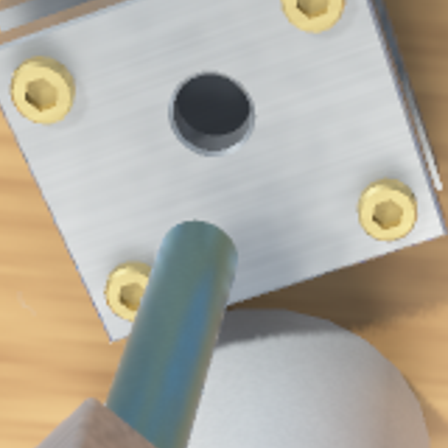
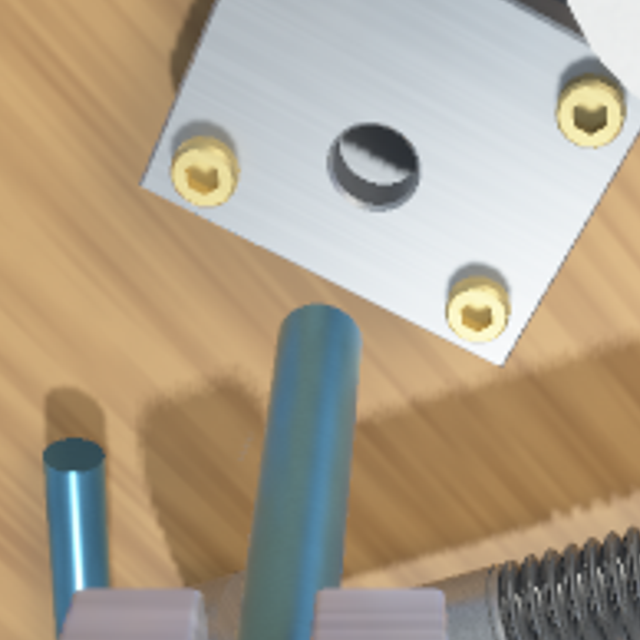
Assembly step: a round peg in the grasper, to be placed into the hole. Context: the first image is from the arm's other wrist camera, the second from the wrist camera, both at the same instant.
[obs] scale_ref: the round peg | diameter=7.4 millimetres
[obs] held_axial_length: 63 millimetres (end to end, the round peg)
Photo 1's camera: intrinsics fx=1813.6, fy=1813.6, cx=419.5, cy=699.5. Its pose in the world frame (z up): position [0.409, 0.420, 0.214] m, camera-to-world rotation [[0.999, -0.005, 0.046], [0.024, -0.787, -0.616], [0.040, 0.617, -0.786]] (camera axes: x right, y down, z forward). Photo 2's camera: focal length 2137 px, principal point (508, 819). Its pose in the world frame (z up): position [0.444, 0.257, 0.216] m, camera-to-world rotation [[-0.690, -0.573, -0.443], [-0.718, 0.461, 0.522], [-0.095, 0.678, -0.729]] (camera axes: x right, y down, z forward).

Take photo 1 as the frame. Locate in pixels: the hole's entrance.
(211, 114)
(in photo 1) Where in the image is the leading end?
(198, 257)
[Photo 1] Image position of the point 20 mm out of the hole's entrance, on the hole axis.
(201, 187)
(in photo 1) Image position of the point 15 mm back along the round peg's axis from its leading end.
(173, 336)
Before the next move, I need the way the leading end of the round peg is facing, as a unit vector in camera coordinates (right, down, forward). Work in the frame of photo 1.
[0.05, -0.65, 0.76]
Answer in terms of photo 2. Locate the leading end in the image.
(319, 341)
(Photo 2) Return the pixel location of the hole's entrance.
(373, 167)
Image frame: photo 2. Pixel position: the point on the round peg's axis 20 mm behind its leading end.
(304, 478)
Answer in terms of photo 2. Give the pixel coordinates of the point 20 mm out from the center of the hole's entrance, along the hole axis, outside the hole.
(343, 267)
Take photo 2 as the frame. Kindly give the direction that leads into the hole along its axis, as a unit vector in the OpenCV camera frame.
[0.09, -0.68, 0.73]
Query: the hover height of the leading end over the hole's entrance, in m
0.0347
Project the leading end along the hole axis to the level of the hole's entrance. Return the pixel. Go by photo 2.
(375, 159)
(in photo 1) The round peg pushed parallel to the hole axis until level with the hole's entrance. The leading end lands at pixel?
(216, 121)
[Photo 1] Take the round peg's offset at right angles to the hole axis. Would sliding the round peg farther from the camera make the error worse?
Yes
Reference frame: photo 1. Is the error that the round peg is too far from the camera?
Yes
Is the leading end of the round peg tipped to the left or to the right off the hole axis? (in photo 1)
right
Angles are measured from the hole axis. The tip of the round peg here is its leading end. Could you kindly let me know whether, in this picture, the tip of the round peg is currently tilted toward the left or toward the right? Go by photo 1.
The tip is tilted toward the right.
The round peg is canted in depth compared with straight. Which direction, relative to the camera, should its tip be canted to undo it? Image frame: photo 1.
Away from the camera
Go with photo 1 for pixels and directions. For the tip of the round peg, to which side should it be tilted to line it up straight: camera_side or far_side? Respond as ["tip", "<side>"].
["tip", "far_side"]
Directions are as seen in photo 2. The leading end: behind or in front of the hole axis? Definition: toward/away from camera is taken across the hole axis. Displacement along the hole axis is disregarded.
in front
